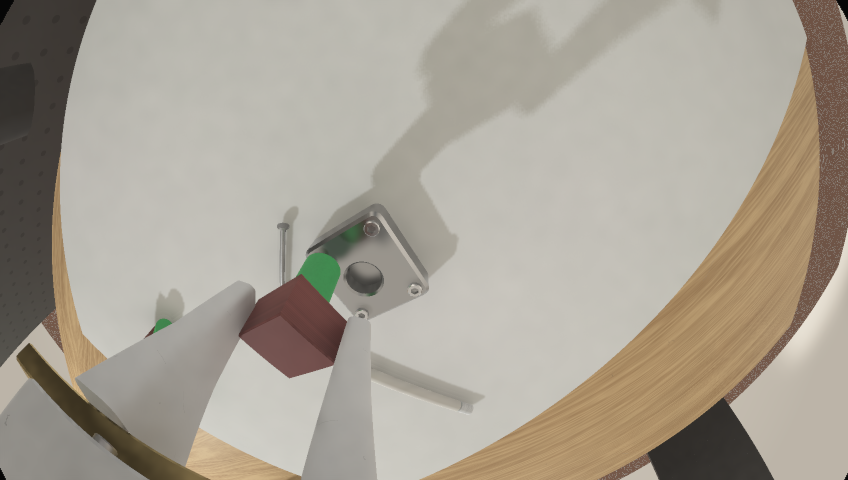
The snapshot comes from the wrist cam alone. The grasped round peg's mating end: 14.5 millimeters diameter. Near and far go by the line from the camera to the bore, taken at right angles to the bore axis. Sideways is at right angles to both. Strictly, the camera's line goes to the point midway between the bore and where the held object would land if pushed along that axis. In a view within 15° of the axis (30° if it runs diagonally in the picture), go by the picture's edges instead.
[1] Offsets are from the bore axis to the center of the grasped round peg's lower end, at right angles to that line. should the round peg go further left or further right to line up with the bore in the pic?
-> further right
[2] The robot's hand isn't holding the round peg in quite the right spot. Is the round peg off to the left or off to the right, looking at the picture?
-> It's off to the left.
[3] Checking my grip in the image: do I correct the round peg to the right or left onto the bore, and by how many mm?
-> Right, 17 mm
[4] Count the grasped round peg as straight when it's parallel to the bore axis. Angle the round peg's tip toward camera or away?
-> away
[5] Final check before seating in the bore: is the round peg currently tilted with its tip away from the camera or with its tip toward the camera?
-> It is tilted with its tip 6° toward the camera.
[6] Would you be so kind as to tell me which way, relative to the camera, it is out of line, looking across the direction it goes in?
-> Toward the camera
